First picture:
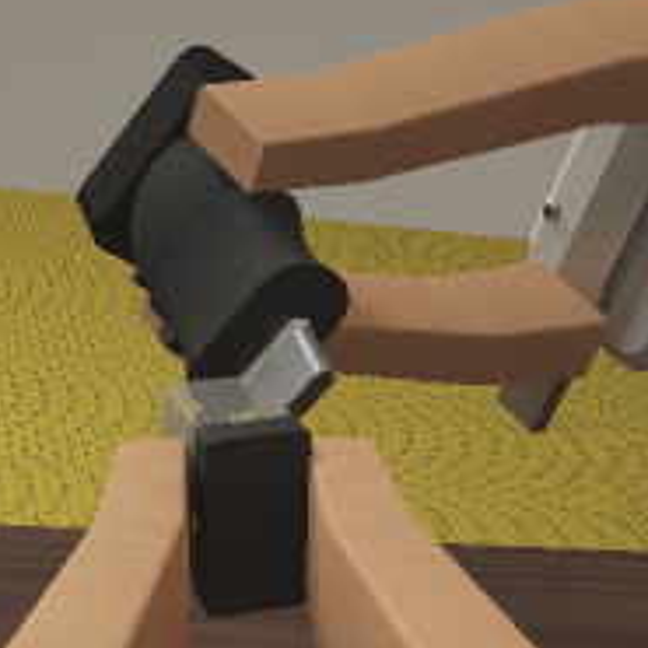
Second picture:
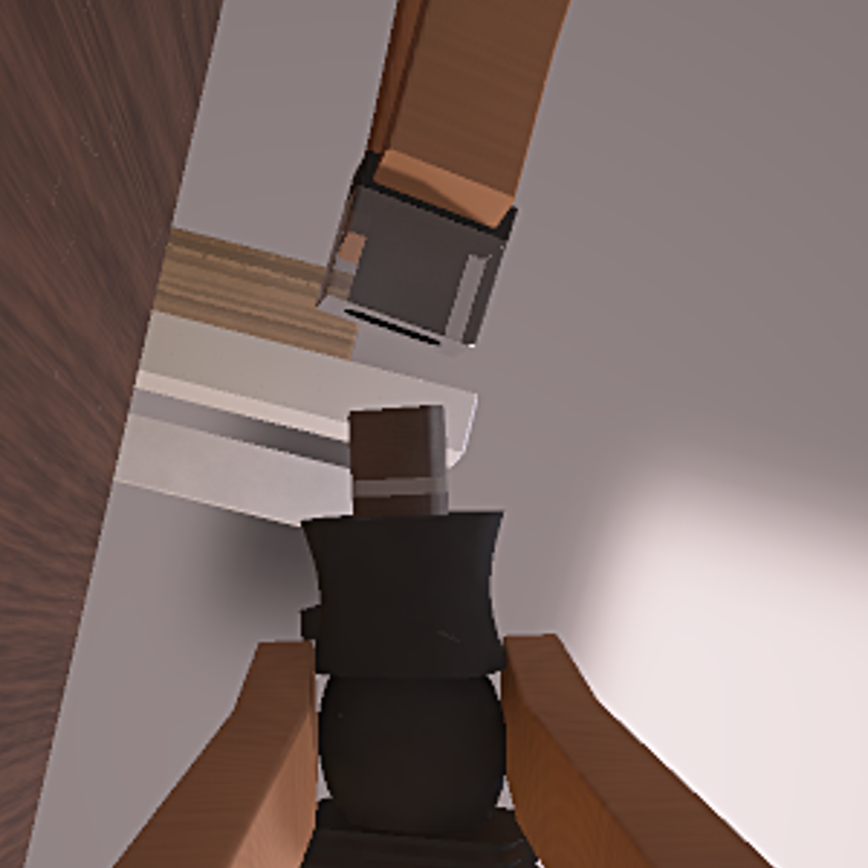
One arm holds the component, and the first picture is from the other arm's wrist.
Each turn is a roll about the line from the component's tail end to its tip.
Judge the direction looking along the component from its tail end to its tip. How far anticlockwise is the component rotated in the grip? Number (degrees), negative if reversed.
24
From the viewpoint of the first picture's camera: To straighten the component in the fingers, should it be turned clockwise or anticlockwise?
anticlockwise
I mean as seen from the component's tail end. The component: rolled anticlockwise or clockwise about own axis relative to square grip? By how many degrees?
24° anticlockwise
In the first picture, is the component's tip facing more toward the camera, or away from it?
toward
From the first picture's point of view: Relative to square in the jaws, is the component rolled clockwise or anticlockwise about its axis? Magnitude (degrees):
24° clockwise
